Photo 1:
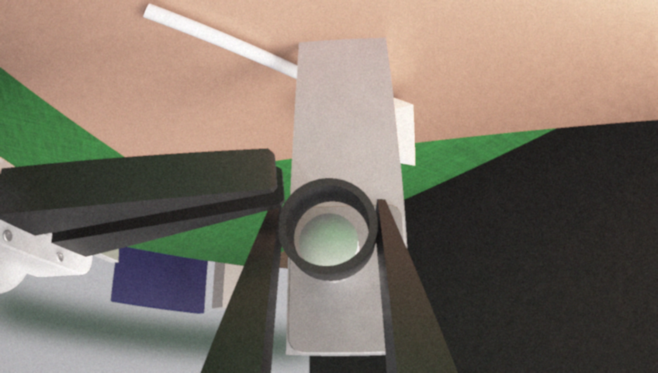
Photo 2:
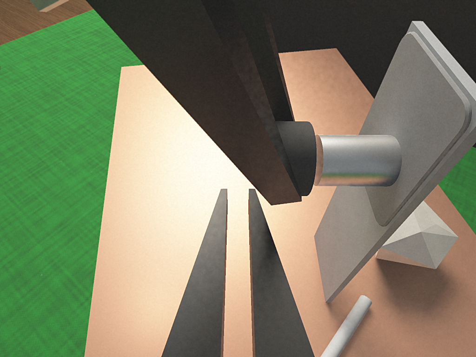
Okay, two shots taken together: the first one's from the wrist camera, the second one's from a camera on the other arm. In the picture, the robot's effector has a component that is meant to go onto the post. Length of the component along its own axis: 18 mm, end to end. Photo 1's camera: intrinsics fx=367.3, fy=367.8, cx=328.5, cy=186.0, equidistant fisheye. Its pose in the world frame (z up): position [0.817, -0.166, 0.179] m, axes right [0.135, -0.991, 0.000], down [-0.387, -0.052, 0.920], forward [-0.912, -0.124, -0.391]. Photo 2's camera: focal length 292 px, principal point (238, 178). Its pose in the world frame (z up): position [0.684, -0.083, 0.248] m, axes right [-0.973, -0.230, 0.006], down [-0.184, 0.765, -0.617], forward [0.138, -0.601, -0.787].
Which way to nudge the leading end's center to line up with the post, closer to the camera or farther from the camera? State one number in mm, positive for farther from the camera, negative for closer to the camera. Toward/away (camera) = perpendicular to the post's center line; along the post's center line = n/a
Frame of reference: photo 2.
-1.7
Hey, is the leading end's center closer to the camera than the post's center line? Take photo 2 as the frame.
No
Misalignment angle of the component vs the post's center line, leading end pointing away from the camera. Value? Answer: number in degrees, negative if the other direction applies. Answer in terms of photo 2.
0
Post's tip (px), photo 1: (328, 241)
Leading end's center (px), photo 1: (331, 236)
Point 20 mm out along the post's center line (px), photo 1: (323, 228)
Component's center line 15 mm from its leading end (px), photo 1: (327, 226)
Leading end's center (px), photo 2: (306, 159)
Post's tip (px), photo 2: (315, 160)
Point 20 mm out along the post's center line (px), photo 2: (275, 160)
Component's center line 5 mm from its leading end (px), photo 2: (296, 159)
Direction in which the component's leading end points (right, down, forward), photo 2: [1.00, 0.01, 0.00]
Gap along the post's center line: 4.1 mm
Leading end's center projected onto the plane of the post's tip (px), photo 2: (315, 159)
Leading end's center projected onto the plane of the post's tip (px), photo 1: (332, 239)
